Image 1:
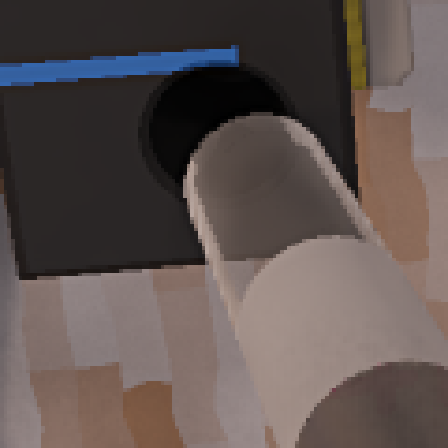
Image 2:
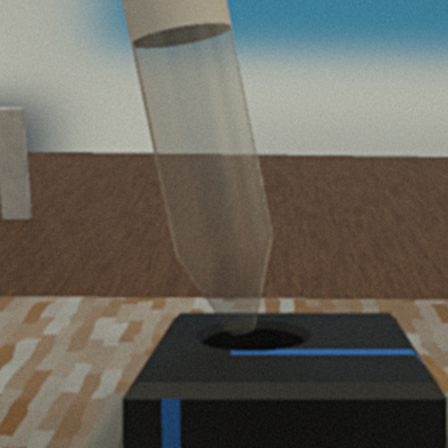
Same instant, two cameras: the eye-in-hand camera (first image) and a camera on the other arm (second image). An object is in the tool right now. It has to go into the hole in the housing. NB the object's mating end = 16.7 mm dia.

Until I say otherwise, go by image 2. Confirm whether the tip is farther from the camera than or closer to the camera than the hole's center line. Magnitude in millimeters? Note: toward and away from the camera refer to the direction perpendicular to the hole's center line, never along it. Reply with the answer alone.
Farther, 0.6 mm
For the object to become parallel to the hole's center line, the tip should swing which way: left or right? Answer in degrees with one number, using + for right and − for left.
-11
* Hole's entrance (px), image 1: (220, 135)
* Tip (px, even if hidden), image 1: (236, 139)
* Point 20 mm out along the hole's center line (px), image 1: (213, 200)
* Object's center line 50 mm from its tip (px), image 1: (325, 317)
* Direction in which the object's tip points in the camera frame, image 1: [-0.28, -0.30, 0.91]
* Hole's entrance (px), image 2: (253, 334)
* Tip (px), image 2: (242, 330)
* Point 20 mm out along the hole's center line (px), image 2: (253, 217)
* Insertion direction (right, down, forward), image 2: [0.00, 1.00, 0.07]
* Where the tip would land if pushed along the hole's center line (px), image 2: (242, 334)
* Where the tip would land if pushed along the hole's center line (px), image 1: (236, 138)
